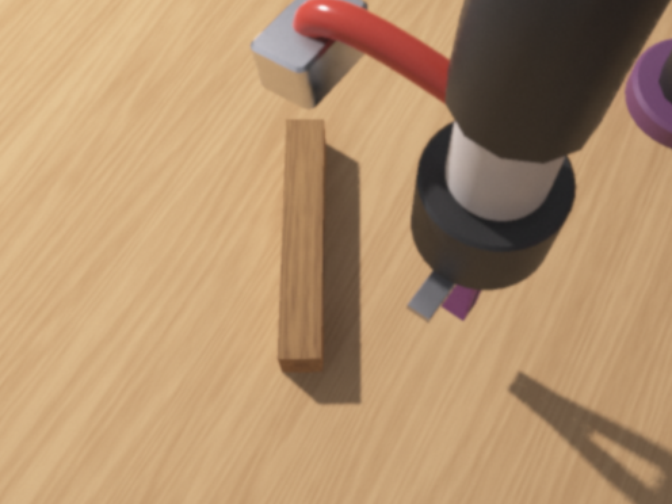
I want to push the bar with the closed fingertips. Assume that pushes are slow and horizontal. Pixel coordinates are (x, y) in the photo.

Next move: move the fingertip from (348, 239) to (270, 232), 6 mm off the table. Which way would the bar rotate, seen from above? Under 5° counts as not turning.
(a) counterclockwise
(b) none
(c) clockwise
a
